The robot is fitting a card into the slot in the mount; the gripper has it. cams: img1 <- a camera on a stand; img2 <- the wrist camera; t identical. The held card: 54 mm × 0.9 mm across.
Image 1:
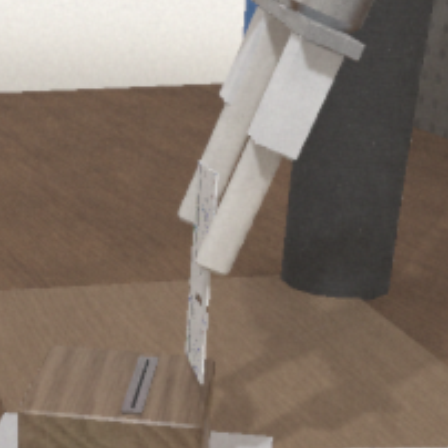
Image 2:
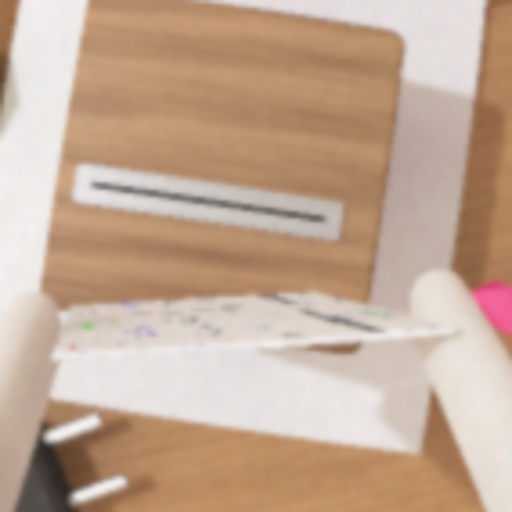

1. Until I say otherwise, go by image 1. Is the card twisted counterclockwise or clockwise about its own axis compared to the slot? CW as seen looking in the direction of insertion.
Counterclockwise
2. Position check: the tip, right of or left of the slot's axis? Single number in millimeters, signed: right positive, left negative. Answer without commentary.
22.7
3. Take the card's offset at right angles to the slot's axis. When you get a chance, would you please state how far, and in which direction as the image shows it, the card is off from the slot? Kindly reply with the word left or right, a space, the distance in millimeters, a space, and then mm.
right 22.7 mm
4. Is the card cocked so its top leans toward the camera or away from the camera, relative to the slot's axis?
Away
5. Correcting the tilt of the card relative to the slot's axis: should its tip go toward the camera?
No
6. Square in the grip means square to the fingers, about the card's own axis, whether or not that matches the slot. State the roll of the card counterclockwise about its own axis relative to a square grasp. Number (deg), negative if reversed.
0
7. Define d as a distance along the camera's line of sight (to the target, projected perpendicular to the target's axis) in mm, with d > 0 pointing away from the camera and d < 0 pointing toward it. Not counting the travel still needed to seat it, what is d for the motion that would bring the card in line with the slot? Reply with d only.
1.4
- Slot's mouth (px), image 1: (140, 382)
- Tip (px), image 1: (193, 368)
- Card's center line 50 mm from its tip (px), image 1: (201, 253)
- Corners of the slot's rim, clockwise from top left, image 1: (146, 360), (149, 360), (134, 407), (130, 407)
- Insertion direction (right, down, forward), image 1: [-0.03, 0.90, 0.43]
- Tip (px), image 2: (193, 301)
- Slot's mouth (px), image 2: (207, 201)
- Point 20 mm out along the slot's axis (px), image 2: (205, 196)
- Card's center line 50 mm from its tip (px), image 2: (223, 321)
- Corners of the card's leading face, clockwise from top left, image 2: (76, 305), (307, 292), (307, 296), (76, 310)
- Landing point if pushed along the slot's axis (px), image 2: (195, 299)
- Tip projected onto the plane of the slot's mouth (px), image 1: (192, 386)
